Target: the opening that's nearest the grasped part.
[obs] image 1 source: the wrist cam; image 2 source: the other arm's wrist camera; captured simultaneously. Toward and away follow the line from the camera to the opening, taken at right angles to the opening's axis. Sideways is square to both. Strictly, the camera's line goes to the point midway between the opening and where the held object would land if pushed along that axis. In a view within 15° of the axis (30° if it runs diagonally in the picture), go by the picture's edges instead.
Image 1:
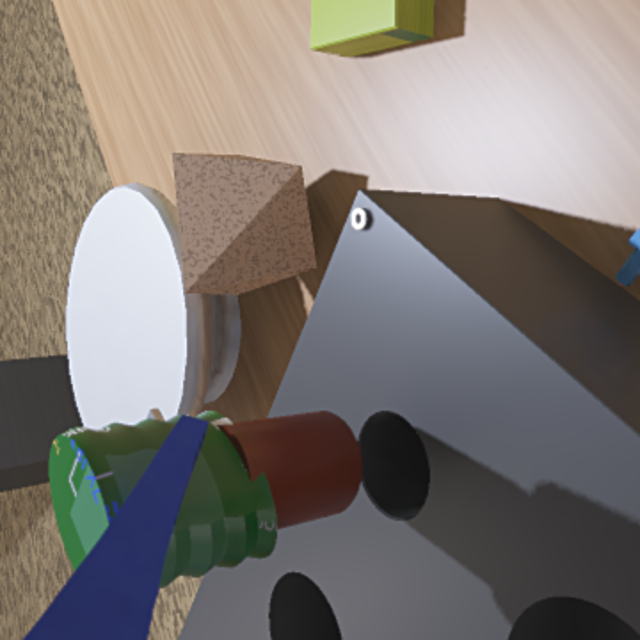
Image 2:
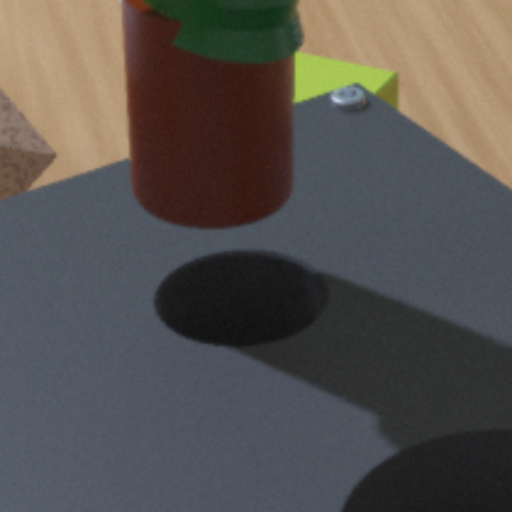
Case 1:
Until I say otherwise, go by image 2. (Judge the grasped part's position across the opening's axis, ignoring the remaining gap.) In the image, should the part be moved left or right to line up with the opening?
Right
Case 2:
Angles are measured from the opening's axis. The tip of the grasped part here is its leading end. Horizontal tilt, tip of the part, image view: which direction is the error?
Left
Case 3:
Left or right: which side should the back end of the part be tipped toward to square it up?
Left
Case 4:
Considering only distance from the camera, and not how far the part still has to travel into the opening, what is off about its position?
It is too far from the camera
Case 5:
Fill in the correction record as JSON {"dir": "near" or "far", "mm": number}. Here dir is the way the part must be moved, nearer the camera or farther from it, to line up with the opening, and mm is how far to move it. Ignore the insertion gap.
{"dir": "near", "mm": 5}
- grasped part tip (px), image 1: (330, 461)
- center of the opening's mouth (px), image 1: (391, 465)
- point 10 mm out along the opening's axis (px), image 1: (358, 474)
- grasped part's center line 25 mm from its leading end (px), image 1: (235, 480)
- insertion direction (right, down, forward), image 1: [0.74, 0.03, 0.67]
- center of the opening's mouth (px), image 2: (241, 296)
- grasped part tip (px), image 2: (212, 191)
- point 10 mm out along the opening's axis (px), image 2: (237, 234)
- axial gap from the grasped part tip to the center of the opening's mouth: 14 mm
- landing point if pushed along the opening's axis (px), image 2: (219, 279)
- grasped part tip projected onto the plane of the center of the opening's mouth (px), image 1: (377, 449)
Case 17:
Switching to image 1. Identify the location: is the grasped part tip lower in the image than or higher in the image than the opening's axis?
higher
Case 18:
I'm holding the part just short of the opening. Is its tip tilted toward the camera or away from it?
Away from the camera.
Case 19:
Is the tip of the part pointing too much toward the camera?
No
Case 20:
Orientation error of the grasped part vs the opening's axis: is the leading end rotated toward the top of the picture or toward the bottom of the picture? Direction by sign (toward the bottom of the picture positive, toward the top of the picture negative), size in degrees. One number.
2
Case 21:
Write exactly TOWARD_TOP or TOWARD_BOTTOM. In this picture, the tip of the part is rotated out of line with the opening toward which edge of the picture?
TOWARD_BOTTOM
